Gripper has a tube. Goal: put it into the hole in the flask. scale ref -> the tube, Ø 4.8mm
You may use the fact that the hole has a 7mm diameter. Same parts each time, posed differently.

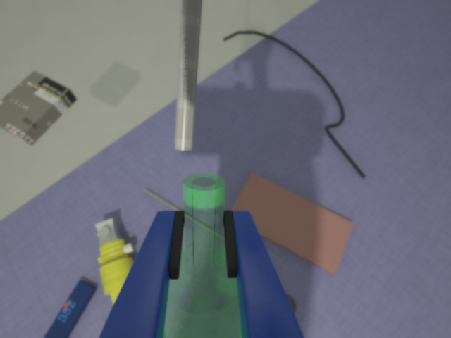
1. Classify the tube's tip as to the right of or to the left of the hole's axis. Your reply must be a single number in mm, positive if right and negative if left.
-6
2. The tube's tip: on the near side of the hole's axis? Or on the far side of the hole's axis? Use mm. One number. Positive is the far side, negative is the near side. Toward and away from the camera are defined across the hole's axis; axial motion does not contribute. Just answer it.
-2
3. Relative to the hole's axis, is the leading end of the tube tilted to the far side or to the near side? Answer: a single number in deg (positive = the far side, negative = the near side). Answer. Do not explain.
-10
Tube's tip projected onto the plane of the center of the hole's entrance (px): (184, 185)
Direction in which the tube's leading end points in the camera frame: [-0.09, 0.97, 0.21]
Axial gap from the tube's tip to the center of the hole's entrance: 11 mm

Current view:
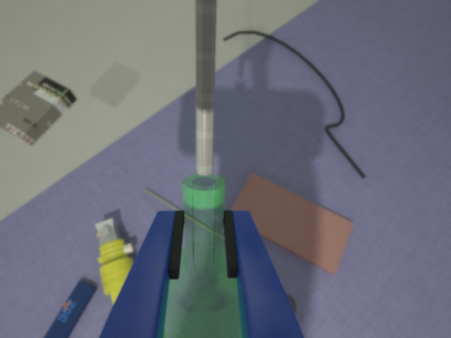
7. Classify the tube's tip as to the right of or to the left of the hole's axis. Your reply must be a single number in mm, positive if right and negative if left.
0
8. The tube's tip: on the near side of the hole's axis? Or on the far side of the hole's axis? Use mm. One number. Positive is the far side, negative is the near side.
0
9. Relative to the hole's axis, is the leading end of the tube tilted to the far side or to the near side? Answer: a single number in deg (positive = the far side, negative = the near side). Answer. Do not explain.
0
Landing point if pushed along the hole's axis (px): (204, 181)
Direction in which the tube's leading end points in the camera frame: [-0.04, 0.92, 0.38]
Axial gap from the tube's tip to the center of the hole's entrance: 3 mm

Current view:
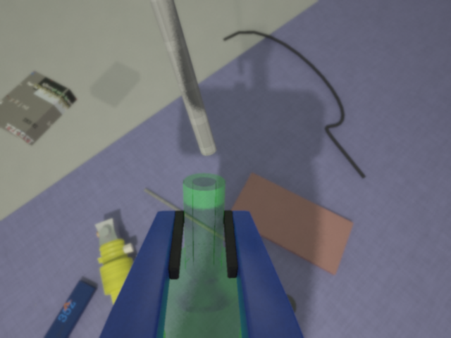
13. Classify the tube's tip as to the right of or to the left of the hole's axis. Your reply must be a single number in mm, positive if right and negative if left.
1
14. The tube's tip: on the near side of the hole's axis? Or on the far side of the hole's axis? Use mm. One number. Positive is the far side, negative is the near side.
5
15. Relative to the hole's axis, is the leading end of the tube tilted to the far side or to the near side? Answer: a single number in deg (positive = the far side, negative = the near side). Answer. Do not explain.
18
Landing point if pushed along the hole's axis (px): (208, 175)
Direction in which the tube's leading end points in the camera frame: [0.20, 0.74, 0.65]
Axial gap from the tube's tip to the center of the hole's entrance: 8 mm

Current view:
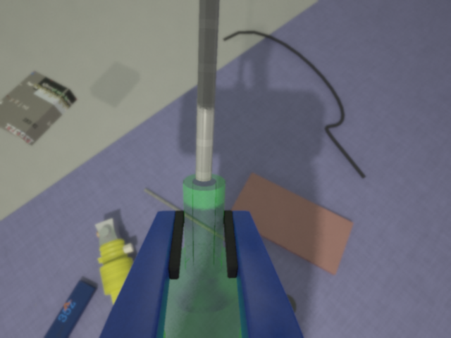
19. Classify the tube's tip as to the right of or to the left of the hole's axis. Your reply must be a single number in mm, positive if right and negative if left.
0
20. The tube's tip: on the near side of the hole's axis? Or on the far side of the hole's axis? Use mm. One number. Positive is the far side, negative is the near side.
2
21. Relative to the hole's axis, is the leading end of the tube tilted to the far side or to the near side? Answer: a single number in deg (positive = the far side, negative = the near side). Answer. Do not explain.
0
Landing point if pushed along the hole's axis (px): (203, 178)
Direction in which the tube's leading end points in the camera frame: [-0.06, 0.92, 0.38]
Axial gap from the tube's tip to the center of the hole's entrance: 0 mm
